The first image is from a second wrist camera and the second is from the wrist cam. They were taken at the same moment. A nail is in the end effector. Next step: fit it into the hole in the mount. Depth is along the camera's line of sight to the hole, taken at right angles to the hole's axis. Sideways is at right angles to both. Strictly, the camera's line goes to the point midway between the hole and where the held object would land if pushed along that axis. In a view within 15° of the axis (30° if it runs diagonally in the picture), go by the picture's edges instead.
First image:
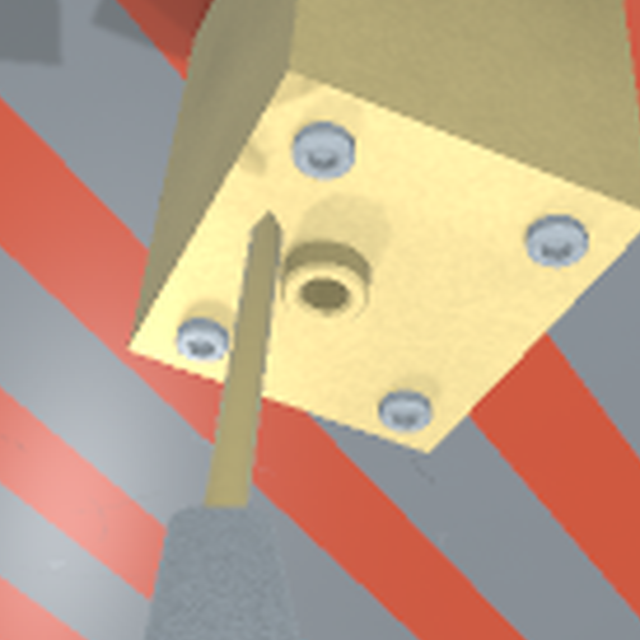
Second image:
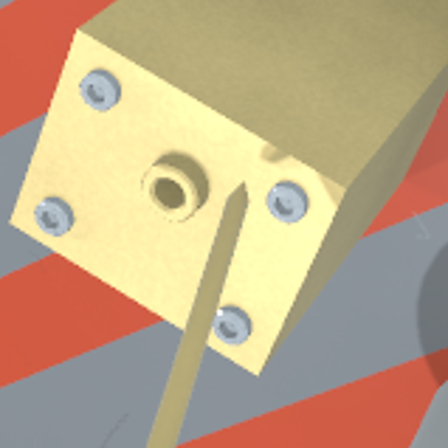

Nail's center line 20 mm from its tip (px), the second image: (209, 292)
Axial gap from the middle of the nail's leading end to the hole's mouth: 1.1 mm
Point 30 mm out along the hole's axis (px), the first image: (296, 619)

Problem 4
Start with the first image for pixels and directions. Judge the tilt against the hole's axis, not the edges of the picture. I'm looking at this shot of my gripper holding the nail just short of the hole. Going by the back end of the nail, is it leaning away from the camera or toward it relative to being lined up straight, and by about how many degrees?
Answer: Toward the camera, 18°

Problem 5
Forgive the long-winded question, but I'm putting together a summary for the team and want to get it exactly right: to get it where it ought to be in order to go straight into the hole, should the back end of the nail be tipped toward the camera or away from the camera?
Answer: Away
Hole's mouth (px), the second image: (167, 195)
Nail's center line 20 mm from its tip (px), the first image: (249, 349)

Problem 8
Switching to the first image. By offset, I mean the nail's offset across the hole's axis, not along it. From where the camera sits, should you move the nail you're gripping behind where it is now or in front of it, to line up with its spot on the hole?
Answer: Behind

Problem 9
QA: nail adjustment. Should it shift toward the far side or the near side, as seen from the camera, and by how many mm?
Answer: Far side, 10.4 mm
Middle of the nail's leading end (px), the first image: (270, 212)
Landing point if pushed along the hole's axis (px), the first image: (271, 202)
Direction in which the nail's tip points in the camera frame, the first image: [0.10, -0.49, 0.87]
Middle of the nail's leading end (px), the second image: (243, 182)
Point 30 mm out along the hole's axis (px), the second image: (11, 351)
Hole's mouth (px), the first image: (324, 297)
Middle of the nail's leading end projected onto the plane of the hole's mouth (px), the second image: (248, 177)
